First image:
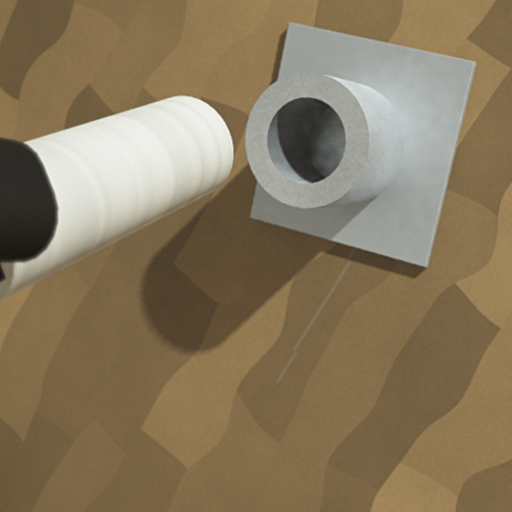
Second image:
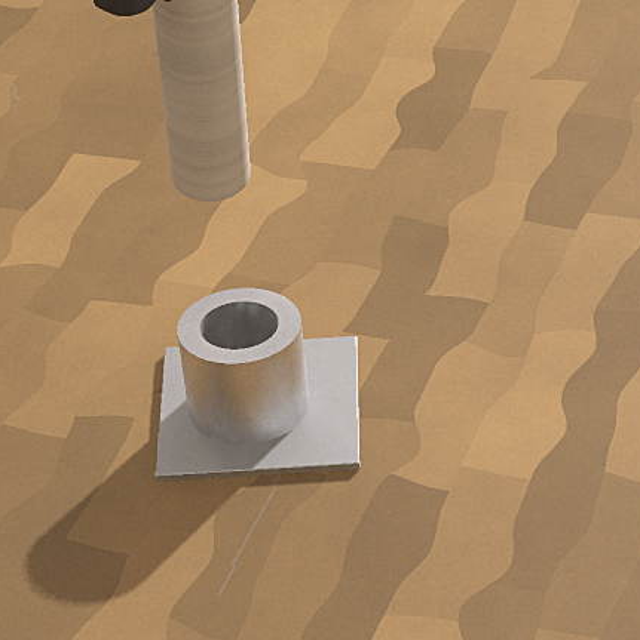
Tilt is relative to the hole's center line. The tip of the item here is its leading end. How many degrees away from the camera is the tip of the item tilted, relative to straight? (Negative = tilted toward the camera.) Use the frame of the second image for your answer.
13°

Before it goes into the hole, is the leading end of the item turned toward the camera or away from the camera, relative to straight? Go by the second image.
away

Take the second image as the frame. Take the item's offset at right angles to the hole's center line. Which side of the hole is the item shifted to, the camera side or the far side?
The camera side, 2 mm.

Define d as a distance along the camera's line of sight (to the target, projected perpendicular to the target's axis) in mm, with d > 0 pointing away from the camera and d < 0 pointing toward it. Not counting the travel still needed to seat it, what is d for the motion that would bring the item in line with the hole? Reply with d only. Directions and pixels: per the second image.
2

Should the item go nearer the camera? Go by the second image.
No

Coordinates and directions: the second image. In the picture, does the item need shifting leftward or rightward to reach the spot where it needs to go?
It needs shifting rightward.
